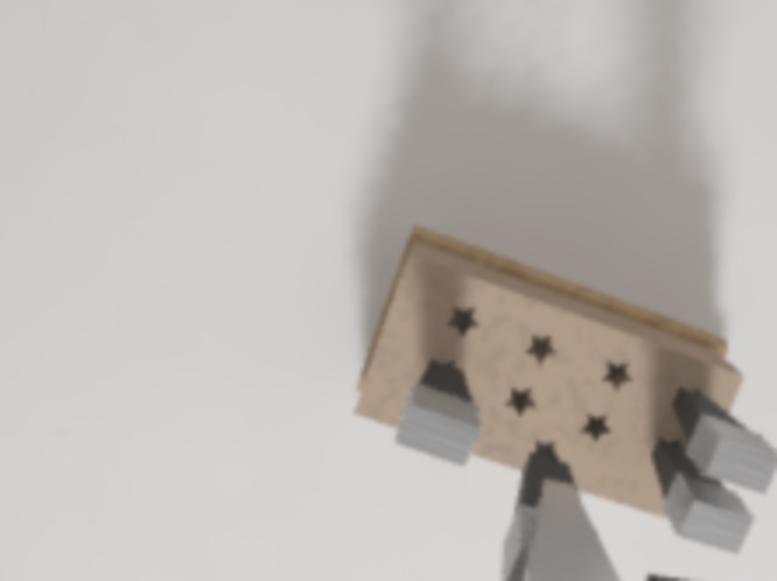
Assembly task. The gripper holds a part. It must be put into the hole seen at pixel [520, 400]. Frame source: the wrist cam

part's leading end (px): (544, 451)
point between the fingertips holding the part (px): (541, 547)
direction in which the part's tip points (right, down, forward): [-0.03, -0.20, 0.98]

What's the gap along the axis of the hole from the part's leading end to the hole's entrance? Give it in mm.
Can't tell exactly at this size: roughly 15 to 41 mm. A closer look would help.
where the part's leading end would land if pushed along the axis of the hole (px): (536, 416)

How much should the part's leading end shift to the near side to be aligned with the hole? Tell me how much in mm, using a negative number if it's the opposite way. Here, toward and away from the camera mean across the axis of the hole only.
5

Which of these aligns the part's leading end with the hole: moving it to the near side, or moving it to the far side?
near side

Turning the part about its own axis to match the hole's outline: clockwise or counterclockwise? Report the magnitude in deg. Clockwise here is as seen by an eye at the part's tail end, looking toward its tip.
Can't tell exactly from this view: probably between 5° clockwise and 27° counterclockwise. I'd look again from closer, or from another side.
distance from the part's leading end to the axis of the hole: 6 mm
